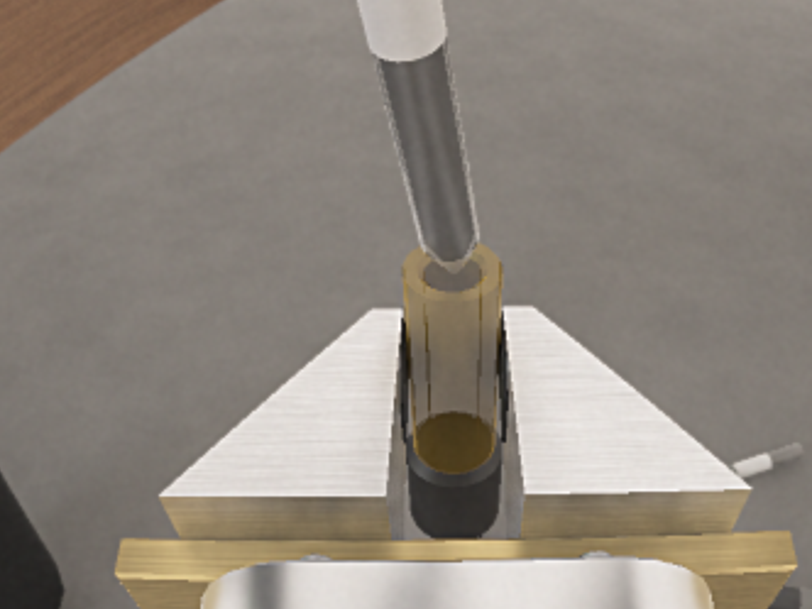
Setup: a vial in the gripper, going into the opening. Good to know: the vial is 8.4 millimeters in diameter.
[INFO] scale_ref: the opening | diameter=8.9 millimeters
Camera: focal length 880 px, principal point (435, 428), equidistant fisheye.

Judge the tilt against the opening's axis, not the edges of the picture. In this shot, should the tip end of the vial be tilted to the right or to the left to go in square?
It should be tilted to the left.

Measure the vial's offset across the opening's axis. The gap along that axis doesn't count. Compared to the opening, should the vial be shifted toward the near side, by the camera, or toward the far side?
Toward the far side, 1.9 mm.

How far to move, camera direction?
1.9 mm away from the camera.

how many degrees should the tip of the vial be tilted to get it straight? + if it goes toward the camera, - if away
+15°
